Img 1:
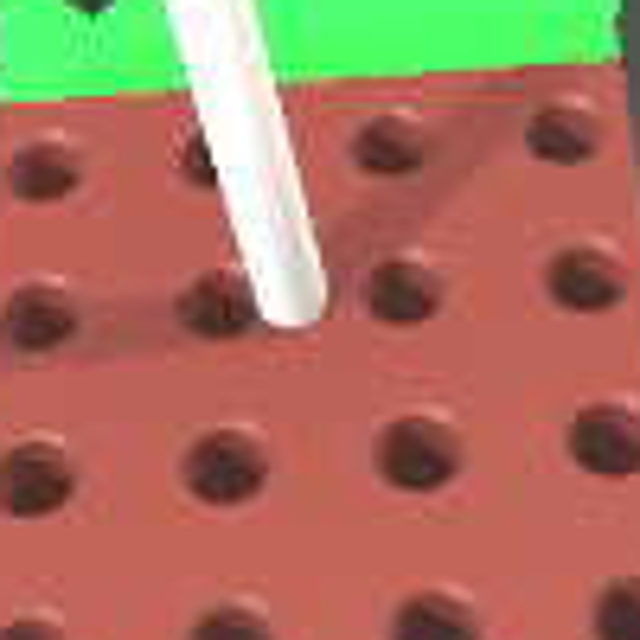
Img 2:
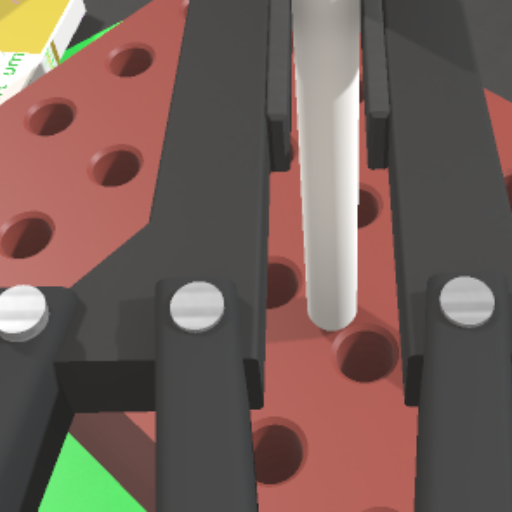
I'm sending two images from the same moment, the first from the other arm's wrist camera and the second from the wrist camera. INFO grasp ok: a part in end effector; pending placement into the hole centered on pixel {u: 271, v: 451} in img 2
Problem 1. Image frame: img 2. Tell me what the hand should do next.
Tilt the part's back end 3 degrees to the left and 5 degrees further from the camera, pivoting on its tip. Shift the part 14 mm to the left and 21 mm nearer to the camera. Then push it straight in.
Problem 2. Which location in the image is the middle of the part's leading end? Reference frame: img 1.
(294,300)
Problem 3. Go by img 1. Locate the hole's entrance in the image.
(215,153)
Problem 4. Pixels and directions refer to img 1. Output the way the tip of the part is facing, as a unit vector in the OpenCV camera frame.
[0.16, 0.63, 0.76]
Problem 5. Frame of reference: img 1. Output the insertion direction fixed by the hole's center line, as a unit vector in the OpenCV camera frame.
[0.06, 0.64, 0.77]
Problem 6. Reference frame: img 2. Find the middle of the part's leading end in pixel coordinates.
(332,310)
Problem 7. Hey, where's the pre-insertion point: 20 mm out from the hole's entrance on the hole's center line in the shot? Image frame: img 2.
(254,381)
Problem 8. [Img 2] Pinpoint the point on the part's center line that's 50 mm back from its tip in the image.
(328,118)
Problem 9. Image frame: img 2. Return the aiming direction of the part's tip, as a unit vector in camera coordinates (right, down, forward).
[0.02, 0.72, 0.70]
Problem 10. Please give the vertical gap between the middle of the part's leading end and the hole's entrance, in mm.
1 mm
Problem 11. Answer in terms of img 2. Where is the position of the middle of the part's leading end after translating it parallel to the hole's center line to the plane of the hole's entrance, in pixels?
(332,315)
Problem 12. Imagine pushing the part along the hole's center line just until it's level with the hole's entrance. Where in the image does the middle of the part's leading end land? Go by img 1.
(294,307)
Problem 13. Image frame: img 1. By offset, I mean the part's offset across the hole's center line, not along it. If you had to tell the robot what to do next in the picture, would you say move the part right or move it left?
I'd say move it left.
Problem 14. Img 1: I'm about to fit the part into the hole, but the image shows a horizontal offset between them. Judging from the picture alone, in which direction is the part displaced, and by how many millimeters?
Right, 7 mm.
